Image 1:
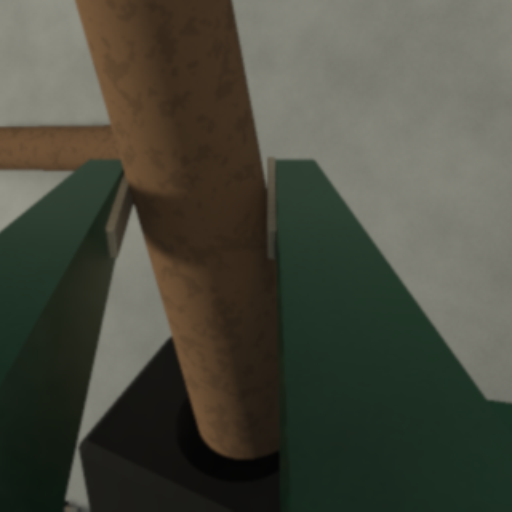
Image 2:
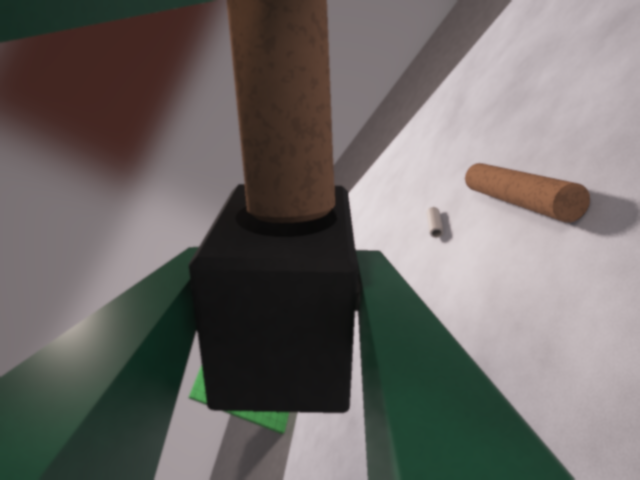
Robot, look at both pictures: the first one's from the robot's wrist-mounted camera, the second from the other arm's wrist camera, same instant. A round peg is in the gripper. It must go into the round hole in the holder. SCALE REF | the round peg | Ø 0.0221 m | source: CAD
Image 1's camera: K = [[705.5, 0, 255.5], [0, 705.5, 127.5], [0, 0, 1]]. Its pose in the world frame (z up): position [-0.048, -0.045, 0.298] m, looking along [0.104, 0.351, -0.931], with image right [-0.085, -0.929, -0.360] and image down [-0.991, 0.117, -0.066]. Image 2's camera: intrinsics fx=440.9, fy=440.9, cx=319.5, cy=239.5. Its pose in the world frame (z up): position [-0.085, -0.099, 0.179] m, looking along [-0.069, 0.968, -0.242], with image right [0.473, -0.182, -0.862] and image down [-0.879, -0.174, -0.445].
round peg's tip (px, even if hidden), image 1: (253, 416)
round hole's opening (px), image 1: (240, 423)
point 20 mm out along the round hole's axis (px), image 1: (238, 350)
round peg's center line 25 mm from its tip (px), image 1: (231, 323)
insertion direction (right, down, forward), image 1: [0.01, 0.88, 0.47]
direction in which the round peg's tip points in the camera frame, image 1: [0.16, 0.88, 0.45]
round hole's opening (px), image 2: (286, 215)
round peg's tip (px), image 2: (291, 213)
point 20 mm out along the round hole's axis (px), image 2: (285, 138)
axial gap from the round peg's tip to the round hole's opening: 1.6 mm
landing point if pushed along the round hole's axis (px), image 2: (291, 219)
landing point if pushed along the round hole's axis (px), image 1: (253, 422)
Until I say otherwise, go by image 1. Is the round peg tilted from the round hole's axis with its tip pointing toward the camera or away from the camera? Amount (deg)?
toward, 1 deg
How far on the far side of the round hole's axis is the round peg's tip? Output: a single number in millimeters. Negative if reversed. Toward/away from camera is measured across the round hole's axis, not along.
0.2
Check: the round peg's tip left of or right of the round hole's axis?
right
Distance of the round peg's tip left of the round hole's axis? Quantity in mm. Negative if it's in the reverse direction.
-2.6
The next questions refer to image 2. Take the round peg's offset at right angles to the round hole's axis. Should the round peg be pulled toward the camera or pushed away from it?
pushed
